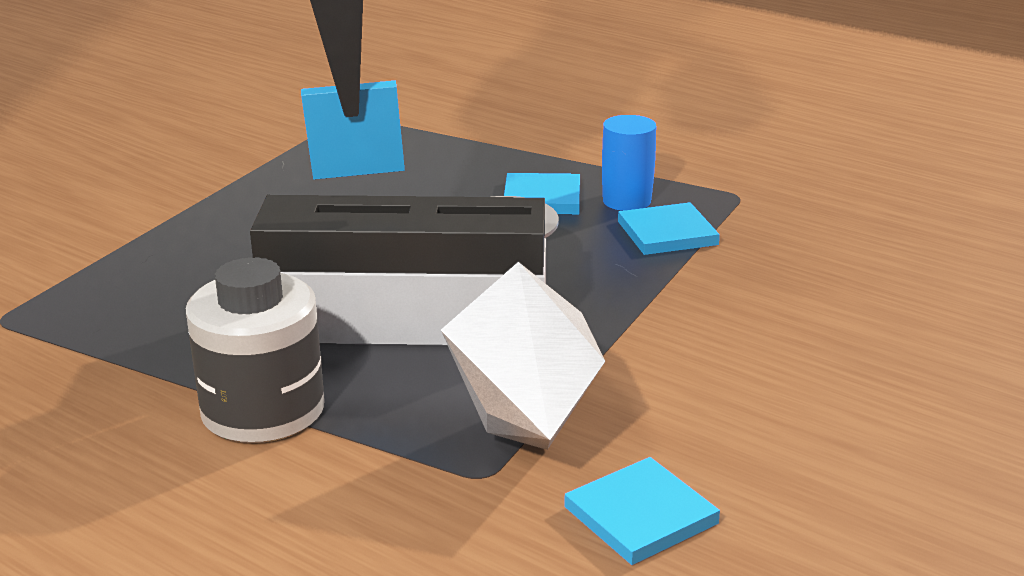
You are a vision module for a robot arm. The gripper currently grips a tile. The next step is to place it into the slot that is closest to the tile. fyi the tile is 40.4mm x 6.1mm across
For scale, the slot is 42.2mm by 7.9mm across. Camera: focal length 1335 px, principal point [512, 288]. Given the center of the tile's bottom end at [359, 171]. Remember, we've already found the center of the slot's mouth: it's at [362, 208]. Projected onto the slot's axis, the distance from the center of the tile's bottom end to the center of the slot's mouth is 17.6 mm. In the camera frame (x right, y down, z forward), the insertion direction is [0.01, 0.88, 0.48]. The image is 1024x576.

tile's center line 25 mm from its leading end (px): [352, 122]
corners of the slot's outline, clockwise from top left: [317, 204], [410, 205], [408, 213], [314, 212]
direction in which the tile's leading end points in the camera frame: [0.04, 0.81, 0.58]
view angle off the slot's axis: 65°
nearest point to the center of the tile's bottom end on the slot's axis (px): [360, 172]
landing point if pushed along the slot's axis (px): [361, 207]
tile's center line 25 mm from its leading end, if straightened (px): [355, 119]
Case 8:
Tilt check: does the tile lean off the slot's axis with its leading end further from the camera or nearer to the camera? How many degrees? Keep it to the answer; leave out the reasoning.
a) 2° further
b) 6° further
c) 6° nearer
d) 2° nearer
b
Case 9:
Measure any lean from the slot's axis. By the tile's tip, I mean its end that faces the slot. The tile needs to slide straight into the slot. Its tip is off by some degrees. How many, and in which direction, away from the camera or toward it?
6 degrees, away from the camera.
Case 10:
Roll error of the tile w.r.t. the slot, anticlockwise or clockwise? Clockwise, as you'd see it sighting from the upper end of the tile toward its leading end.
anticlockwise
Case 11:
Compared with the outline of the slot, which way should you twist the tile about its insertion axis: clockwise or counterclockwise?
Twist it clockwise.
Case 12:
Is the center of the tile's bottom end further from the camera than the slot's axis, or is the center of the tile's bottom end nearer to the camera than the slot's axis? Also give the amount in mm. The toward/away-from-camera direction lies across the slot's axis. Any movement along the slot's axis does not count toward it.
further, 1.1 mm
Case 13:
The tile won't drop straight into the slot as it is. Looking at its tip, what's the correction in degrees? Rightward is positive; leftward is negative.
-3°
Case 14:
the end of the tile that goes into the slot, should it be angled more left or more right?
left
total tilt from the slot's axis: 7°
